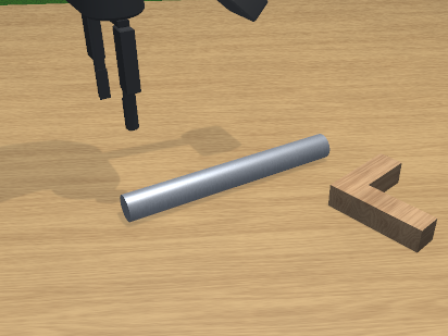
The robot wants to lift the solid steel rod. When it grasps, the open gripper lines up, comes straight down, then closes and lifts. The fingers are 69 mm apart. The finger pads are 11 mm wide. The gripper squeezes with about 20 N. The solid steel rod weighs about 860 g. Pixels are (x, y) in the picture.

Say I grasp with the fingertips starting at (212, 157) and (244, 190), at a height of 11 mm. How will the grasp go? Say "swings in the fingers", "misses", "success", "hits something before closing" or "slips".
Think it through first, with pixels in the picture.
Way in: clear.
The fingers overlap it by 15 mm from their tips.
Width at the pads: 25 mm
Once gripped, the pads press on it head-on.
Weight: about 860 g
Center of mass: (232, 174), 1 mm horizontally from the middle of where it's gripped
The pads can hold that.
Answer: success
